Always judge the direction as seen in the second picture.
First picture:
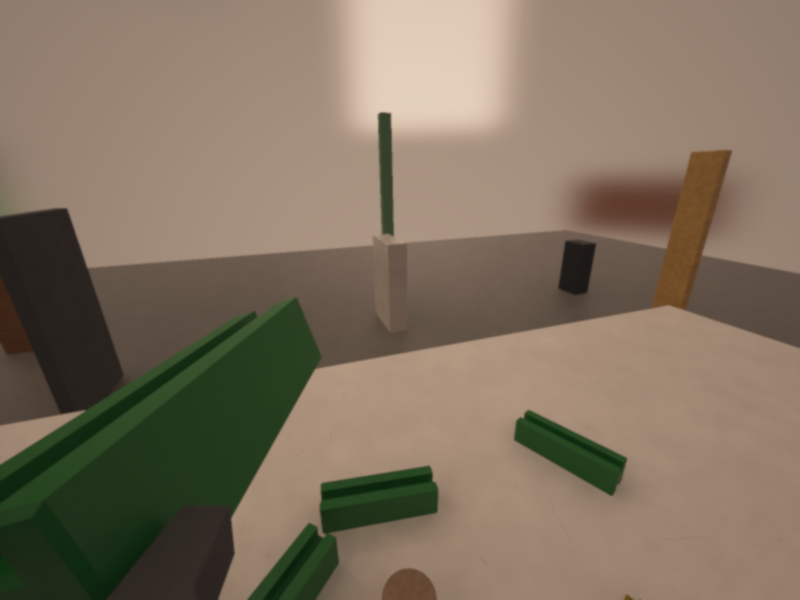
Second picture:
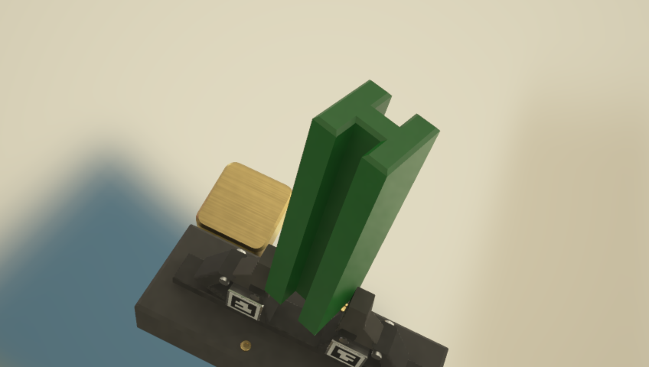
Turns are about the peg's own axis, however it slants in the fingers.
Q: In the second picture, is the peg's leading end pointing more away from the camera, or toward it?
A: Toward
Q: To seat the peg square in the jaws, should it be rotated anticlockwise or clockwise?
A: Anticlockwise
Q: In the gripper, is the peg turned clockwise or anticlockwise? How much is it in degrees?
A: 18.3 degrees clockwise
